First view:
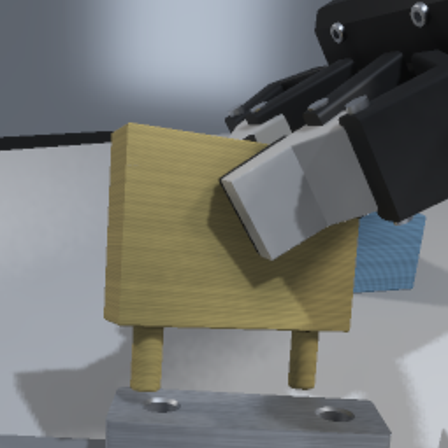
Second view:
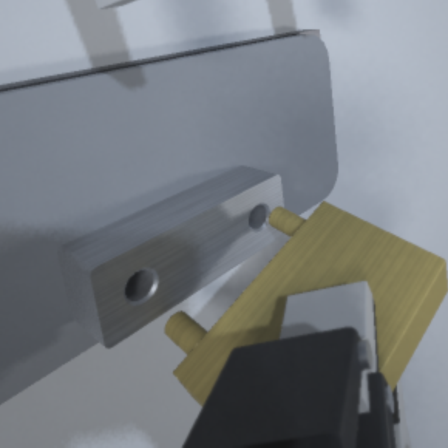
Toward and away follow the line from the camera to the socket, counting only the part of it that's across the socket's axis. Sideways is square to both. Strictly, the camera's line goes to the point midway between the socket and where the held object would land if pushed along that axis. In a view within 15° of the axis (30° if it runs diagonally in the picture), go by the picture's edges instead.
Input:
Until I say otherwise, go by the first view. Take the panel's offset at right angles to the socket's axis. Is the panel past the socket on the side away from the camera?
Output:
Yes

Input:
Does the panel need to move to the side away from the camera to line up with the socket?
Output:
No

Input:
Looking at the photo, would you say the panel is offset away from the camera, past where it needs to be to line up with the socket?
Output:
Yes

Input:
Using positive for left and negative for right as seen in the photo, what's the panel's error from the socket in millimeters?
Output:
+5 mm

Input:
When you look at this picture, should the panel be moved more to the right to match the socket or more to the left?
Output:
right

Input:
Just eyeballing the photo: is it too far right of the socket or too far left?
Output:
It's too far left.

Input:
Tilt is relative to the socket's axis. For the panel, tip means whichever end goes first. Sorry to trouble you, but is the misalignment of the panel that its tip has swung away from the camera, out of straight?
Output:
No

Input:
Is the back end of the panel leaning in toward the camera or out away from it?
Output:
away
